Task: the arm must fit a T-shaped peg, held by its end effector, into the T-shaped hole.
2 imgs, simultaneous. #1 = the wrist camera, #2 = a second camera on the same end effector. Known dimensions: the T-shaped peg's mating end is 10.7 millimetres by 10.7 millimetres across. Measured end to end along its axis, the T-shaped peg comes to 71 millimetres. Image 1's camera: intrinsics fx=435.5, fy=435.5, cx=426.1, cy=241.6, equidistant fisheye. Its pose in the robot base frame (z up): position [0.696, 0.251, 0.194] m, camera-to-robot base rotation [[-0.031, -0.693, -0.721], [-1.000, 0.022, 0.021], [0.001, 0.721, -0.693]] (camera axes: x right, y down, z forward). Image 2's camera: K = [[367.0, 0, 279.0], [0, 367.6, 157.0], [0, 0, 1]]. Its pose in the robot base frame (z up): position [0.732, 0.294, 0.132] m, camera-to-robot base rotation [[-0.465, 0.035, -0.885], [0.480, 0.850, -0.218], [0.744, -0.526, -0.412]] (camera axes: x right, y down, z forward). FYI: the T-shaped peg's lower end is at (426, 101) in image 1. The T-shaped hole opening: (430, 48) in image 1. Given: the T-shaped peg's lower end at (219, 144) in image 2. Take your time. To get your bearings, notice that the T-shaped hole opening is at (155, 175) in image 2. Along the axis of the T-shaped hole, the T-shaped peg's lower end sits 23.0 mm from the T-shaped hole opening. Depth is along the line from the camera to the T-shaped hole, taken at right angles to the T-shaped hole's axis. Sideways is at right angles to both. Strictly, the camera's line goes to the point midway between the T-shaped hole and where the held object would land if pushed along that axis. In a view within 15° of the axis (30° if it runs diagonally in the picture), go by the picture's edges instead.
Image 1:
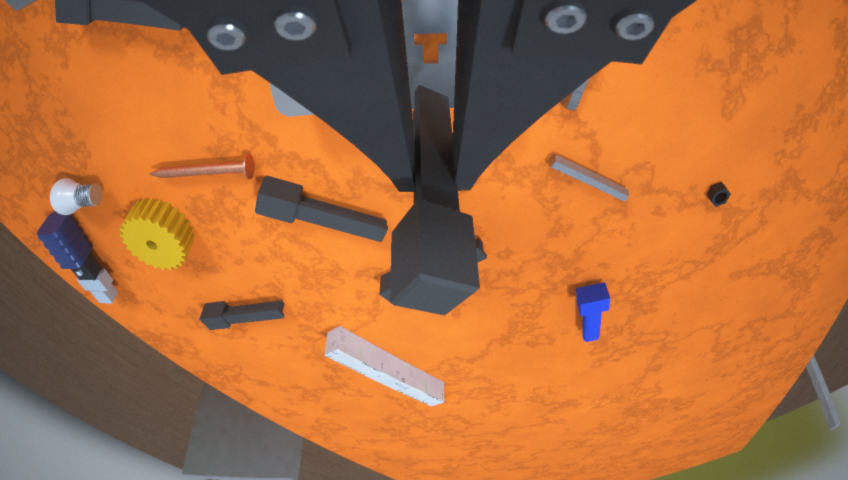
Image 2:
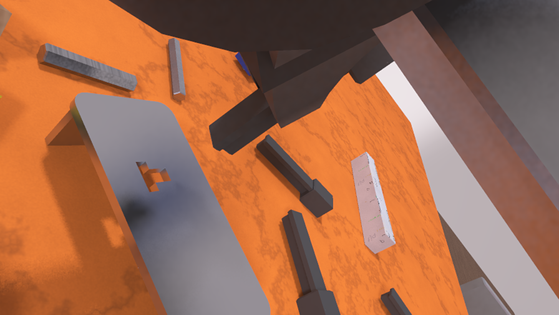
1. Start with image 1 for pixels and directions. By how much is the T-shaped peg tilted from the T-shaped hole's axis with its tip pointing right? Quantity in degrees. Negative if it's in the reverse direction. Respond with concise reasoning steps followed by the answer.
Tip at (426, 101)
50 mm back along its center line: (431, 224)
If it were straight, that would be at (425, 200)
The difference has a component of 4.9 px right
At about 4.13 px/mm, that's 4.9 / 4.13 = 1.2 mm
Its rear end leans asin(1.2 / 50) = 1° that way, so its tip points left
=> -1
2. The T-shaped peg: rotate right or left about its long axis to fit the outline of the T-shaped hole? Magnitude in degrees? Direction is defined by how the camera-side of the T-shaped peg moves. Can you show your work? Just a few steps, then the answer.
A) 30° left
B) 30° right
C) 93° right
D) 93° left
Across its tip, its midline runs from (413, 96) to (438, 106)
Matched to the T-shaped hole, that would run from (411, 101) to (440, 100)
So it's rolled about 30° right
=> A
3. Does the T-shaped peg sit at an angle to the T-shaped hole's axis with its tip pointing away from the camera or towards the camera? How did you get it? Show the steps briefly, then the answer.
If it were straight, the T-shaped peg would be seen about 28° from end-on
It's seen about 37° from end-on
Its rear end leans 37 - 28 = 9° away from the camera, so its tip points towards the camera
=> Towards
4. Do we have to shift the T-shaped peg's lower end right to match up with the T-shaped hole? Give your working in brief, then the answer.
Tip at (426, 101), T-shaped hole at (430, 48)
Gap along the axis ≈ 23.0 mm
Pushed straight in, it lands at (426, 73)
Its miss has a component of 5.0 px left
Scale that way ≈ 2.75 px/mm
Offset = 5.0 / 2.75 = 1.8 mm
=> Yes
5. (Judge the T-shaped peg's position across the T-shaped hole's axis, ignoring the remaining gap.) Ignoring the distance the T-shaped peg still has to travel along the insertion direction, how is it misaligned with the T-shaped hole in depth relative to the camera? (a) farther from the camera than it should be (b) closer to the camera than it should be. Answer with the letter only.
a
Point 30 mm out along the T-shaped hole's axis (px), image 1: (431, 83)
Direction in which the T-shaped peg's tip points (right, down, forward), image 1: [-0.03, -0.83, 0.56]
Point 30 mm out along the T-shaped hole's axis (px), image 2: (213, 127)
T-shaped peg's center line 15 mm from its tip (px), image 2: (253, 120)
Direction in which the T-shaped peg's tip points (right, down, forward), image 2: [-0.80, 0.54, 0.25]
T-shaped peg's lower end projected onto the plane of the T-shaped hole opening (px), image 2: (178, 178)
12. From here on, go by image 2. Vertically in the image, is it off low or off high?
Low
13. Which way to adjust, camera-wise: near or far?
Near.
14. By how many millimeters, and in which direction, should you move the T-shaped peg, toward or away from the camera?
8.2 mm toward the camera
